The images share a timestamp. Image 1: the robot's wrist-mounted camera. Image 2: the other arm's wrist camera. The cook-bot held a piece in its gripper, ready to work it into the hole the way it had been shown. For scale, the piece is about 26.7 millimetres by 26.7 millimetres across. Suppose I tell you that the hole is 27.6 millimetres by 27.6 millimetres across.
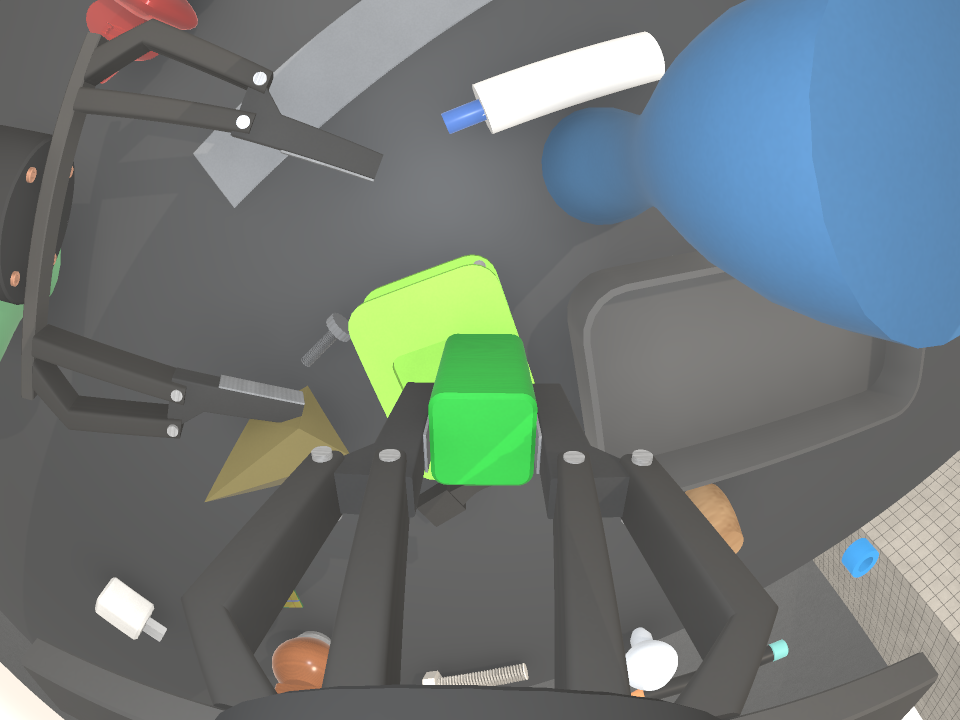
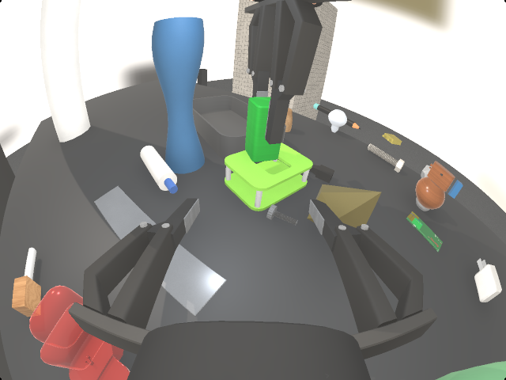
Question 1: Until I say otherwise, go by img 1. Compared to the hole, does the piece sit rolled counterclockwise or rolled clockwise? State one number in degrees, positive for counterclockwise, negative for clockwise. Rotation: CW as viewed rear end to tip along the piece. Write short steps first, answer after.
Across its tip, its midline runs from [449, 369] to [519, 370]
Matched to the hole, that would run from [451, 380] to [517, 358]
So it's rolled about 20° clockwise
Final answer: -20

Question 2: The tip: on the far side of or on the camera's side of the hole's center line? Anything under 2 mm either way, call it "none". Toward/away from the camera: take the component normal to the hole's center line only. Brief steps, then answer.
Img 1: tip at [484, 369], hole at [439, 381]
Img 2: tip at [261, 153], hole at [272, 163]
Let g be the gap along the axis, d the offset away from img 1's camera, and s the offset to the right in img 1
s ≈ 15.7 mm
In img 1 it looks -6.6 mm out along the axis: 0.4 g + 0.91 d - 0.11 s = -6.6
In img 2 it looks 6.9 mm out along the axis: 0.85 g + 0.24 d + 0.47 s = 6.9
Solving: g = 1.1 mm, d = -5.8 mm
Final answer: Camera's side

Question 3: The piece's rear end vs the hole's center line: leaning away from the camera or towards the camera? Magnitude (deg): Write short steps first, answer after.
If it were straight, the piece would be seen about 22° from end-on
It's seen about 20° from end-on
Its rear end leans 22 - 20 = 2° towards the camera, so its tip points away from the camera
Final answer: 2° towards

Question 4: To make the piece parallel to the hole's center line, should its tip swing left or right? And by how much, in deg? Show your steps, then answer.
Tip at [484, 369]
50 mm back along its center line: [482, 438]
If it were straight, that would be at [489, 441]
The difference has a component of 6.8 px left
At about 3.91 px/mm, that's 6.8 / 3.91 = 1.7 mm
Its rear end leans asin(1.7 / 50) = 2° that way, so its tip points right
Final answer: 2° left

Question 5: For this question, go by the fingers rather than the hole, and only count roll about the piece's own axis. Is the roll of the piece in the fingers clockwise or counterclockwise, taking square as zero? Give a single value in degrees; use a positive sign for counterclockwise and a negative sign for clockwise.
0
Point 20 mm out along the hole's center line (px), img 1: [435, 406]
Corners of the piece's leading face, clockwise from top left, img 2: [245, 148], [267, 146], [277, 159], [253, 162]
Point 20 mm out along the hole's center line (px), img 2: [275, 143]
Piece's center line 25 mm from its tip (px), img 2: [264, 130]
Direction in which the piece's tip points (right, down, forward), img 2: [-0.08, 0.73, 0.68]
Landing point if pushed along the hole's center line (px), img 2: [261, 154]
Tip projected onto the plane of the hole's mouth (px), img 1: [484, 368]

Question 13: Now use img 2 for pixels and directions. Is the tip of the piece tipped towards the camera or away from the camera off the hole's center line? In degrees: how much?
2° away

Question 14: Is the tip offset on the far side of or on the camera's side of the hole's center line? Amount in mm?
11.9 mm to the far side

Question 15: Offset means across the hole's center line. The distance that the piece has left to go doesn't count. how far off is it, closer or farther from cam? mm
farther, 11.9 mm
